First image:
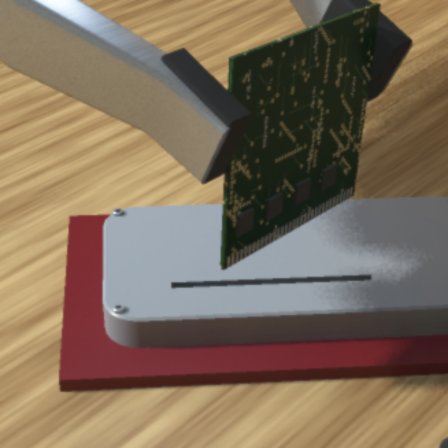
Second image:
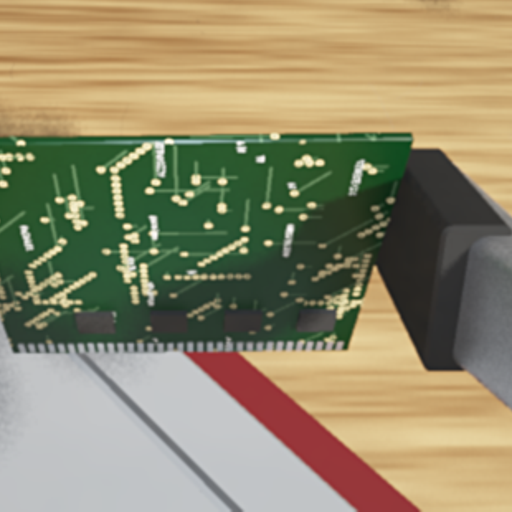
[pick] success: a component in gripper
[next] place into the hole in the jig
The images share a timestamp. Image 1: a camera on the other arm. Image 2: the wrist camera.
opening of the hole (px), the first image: [272, 281]
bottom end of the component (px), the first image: [291, 230]
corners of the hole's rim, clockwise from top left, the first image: [171, 282], [371, 274], [373, 280], [171, 288]
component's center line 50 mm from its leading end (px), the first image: [306, 75]
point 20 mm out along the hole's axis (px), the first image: [275, 231]
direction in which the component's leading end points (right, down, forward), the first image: [-0.03, 0.77, 0.63]
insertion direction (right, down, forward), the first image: [0.00, 0.75, 0.67]
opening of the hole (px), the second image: [161, 440]
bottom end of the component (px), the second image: [180, 348]
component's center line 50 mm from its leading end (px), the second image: [175, 195]
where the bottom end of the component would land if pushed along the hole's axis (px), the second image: [176, 402]
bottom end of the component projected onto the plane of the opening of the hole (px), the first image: [286, 294]
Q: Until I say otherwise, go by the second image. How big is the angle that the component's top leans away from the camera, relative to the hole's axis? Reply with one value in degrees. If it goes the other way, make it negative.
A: -1
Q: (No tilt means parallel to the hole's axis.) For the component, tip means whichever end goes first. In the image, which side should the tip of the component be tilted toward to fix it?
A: Left
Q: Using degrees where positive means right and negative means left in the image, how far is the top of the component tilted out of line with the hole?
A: -3°
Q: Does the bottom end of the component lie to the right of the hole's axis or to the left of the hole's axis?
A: right
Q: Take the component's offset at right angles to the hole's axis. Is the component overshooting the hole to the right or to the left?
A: right
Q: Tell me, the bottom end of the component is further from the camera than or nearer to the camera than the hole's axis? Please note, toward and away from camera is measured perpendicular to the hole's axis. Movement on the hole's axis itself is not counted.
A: further
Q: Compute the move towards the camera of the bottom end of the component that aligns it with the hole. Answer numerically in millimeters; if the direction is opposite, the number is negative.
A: 8.7
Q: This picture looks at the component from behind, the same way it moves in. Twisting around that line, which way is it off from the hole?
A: Counterclockwise.
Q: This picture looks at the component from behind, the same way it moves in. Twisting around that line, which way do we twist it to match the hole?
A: Clockwise.
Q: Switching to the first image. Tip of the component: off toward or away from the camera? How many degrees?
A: Toward, 3°
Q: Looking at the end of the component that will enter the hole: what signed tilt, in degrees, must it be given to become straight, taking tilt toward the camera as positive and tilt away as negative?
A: -3°
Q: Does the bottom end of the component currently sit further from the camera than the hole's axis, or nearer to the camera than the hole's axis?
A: nearer
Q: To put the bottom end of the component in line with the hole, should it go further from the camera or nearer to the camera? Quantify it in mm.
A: further, 7.6 mm
